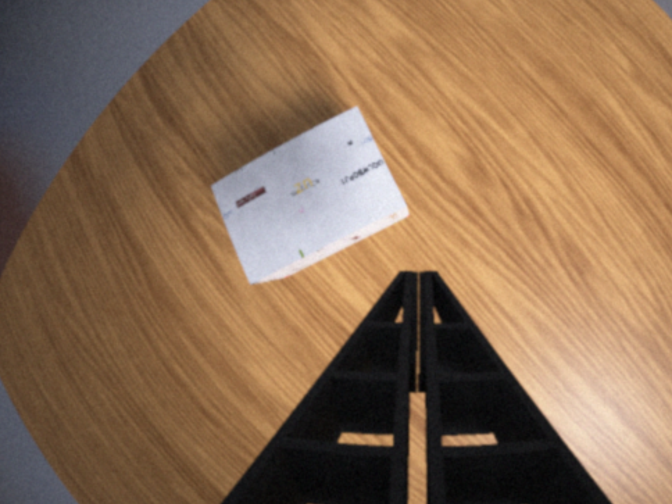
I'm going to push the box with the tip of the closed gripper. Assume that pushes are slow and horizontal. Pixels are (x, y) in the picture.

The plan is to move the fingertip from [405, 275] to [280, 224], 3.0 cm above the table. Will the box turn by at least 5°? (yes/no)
yes
